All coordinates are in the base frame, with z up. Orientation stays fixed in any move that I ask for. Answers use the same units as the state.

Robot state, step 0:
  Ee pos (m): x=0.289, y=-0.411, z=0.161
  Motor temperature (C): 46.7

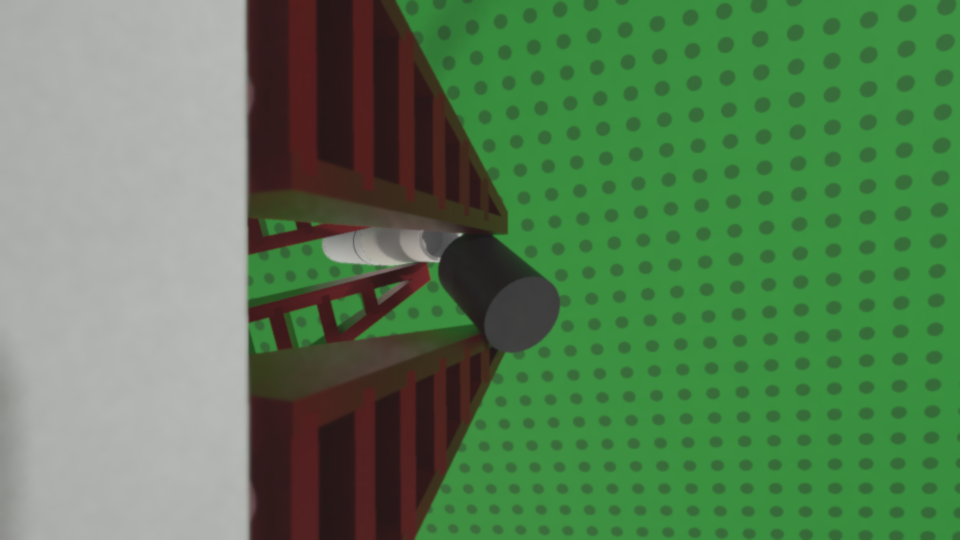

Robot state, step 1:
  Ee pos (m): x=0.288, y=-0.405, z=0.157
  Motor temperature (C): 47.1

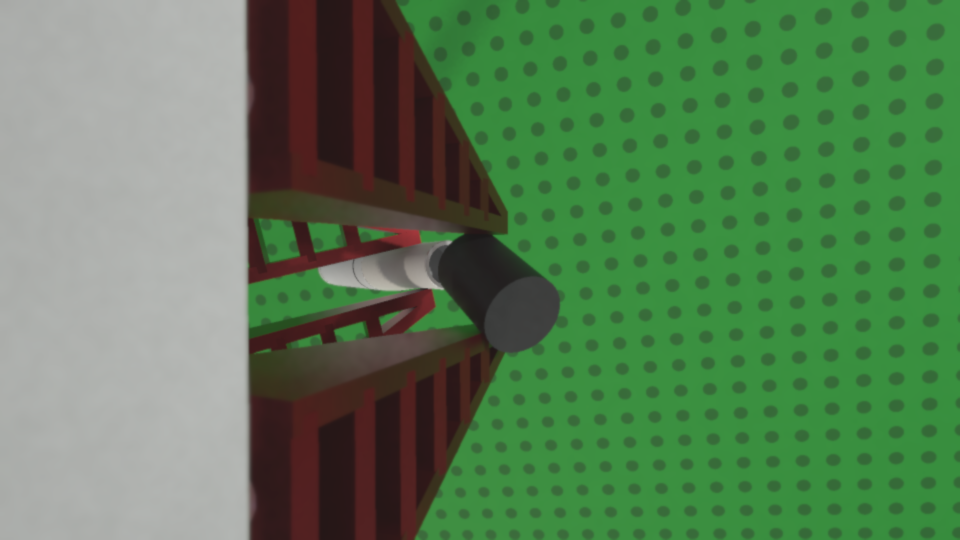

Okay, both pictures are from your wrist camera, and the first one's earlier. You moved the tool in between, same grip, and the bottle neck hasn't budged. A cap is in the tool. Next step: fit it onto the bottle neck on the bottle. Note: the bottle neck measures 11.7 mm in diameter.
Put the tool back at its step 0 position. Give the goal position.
x=0.289, y=-0.411, z=0.161
